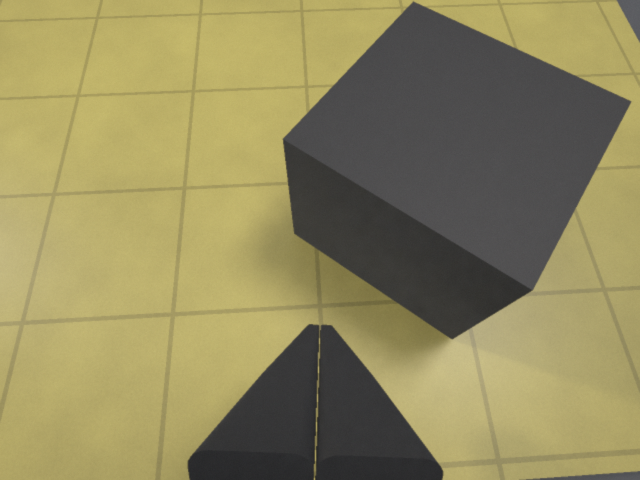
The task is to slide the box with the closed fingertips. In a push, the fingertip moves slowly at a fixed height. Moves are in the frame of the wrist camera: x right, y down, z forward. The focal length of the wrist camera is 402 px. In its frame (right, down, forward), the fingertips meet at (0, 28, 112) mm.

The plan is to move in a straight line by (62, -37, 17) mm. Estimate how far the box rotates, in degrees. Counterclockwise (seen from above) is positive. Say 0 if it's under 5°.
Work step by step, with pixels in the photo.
The push goes from (319, 339) to (512, 210).
In the photo, it goes mostly right.
The center of mass is at (433, 179). Projected to the push's height, it's at (443, 158).
The push's line passes below the center of mass.
Pushing right, below the center of mass, turns it counterclockwise.
Answer: 33
